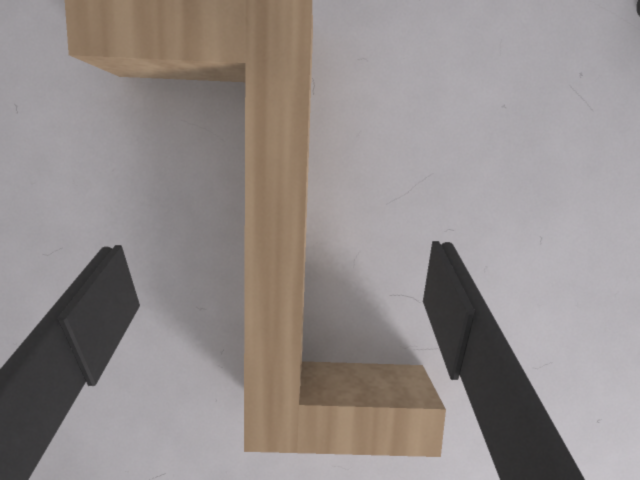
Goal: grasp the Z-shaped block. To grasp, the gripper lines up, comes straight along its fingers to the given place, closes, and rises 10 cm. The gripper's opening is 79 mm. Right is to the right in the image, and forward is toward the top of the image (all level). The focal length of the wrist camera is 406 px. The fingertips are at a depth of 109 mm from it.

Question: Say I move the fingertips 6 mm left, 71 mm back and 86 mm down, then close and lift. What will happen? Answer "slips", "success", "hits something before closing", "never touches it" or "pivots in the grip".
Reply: hits something before closing

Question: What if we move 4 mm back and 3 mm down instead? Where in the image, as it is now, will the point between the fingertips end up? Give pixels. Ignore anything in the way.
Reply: (280, 285)

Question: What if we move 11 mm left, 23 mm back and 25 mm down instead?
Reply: (254, 319)

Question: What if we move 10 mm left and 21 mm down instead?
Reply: (252, 256)

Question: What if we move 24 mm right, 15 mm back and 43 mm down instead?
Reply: (353, 282)

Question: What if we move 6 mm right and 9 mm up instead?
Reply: (301, 283)

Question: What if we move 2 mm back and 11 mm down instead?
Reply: (283, 270)

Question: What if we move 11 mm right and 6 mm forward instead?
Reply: (321, 250)
